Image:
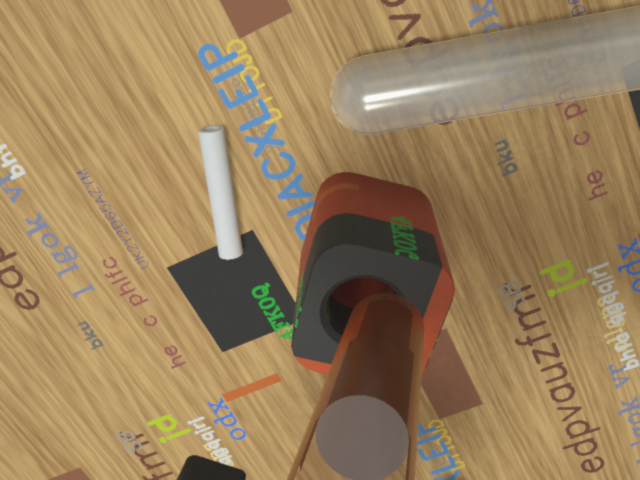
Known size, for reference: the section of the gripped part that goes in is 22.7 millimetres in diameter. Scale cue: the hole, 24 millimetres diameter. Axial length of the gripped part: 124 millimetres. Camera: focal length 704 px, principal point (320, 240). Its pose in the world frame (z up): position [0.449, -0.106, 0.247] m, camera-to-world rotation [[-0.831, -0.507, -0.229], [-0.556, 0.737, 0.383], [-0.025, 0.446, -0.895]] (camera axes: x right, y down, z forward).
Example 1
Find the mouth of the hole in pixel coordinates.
(363, 313)
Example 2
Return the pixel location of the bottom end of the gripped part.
(386, 328)
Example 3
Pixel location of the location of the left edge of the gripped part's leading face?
(352, 329)
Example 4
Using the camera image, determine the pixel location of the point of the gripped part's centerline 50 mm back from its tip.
(370, 400)
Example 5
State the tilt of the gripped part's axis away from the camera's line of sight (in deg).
20°
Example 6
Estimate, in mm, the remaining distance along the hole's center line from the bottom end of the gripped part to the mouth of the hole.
10.8 mm
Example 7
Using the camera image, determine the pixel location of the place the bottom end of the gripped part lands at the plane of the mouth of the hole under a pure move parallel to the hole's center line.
(384, 309)
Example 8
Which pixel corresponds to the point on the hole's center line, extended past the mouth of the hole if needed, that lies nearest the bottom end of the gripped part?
(365, 333)
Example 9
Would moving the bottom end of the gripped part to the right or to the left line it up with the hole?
left
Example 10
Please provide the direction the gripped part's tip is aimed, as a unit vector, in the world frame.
[-0.25, 0.12, -0.96]
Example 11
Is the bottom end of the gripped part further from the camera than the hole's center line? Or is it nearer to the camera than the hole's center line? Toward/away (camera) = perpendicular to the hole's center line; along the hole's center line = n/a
nearer
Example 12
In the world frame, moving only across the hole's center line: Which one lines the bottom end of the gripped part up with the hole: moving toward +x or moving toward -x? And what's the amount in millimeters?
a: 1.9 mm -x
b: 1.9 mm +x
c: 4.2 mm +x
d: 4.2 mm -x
c
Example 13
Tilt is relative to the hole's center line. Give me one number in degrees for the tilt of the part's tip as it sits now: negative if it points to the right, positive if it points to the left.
-7°
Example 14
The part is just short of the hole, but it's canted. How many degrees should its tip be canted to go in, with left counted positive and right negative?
+7°
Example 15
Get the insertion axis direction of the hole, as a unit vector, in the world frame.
[0.00, 0.00, -1.00]
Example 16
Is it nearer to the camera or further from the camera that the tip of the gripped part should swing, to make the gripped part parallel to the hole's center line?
nearer
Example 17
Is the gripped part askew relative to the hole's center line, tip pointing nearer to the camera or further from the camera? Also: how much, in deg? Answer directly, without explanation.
further, 15°
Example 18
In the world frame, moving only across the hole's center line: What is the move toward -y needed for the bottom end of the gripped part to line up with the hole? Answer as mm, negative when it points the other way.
-5.0
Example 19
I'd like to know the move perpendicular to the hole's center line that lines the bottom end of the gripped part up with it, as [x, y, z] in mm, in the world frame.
[4.2, 5.0, 0.0]
